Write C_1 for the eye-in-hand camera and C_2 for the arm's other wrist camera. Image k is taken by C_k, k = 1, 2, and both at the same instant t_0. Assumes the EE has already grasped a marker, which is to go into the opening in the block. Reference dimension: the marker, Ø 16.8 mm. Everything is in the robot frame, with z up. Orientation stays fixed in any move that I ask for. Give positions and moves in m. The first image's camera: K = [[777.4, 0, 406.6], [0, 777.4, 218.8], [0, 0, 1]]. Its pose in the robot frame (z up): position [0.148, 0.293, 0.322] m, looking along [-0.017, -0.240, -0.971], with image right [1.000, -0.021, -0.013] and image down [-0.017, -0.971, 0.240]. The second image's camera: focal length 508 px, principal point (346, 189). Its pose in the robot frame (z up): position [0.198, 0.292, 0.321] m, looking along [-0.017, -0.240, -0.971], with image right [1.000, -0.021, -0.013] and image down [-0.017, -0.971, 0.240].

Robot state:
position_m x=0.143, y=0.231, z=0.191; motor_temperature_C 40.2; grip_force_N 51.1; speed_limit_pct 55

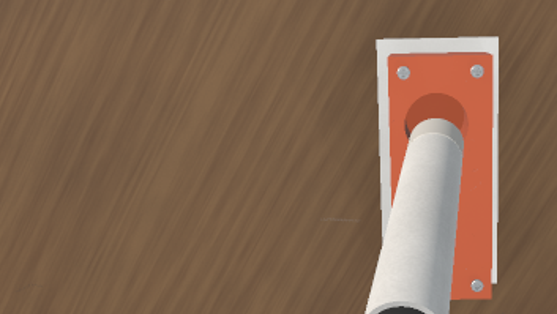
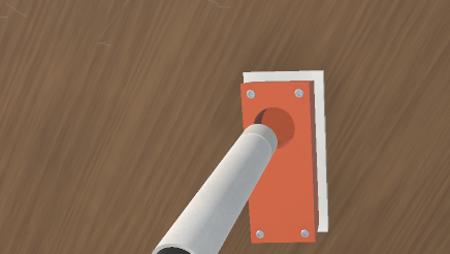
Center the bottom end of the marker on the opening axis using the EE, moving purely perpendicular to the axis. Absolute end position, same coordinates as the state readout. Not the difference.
x=0.144, y=0.232, z=0.191
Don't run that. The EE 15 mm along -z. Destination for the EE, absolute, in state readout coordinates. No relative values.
x=0.143, y=0.231, z=0.176
